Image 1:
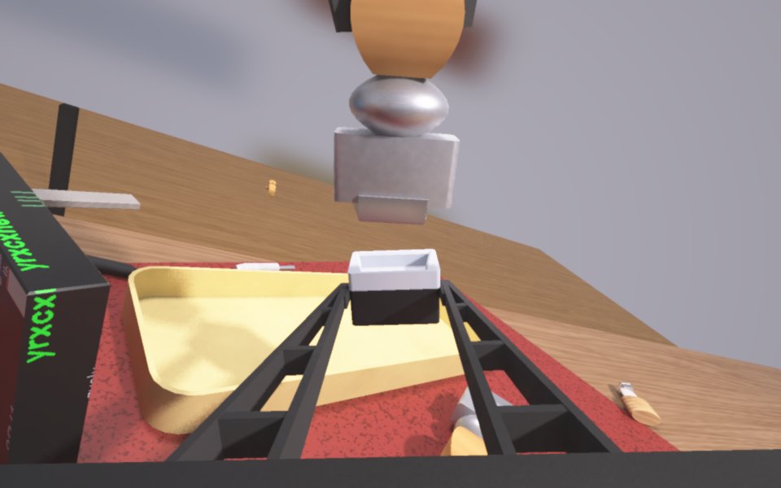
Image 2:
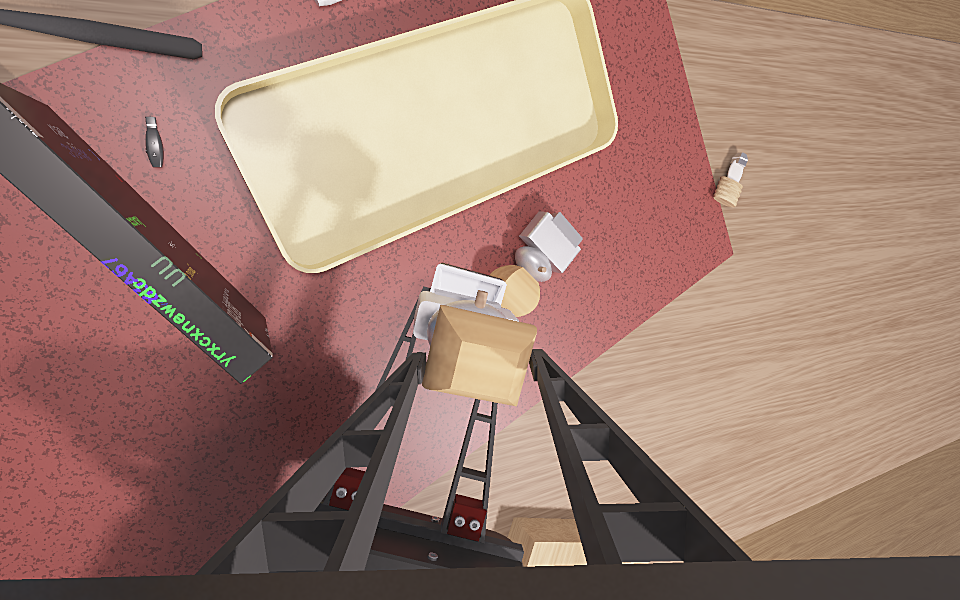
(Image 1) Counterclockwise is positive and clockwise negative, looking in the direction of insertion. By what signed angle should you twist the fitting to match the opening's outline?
-2°
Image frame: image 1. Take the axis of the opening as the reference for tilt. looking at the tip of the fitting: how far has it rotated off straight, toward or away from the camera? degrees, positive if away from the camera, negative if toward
+3°
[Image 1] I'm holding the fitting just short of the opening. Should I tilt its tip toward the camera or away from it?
Toward the camera.
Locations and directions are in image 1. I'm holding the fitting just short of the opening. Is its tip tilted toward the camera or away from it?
Away from the camera.
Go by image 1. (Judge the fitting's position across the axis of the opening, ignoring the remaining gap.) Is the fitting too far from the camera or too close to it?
Too close to the camera, by 6.6 mm.
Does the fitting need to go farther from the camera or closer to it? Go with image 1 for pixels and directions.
Farther from the camera, by 6.6 mm.
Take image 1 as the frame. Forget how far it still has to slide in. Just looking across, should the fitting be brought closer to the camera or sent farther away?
farther away
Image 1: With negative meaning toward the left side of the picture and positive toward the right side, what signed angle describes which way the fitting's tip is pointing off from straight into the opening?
-6°
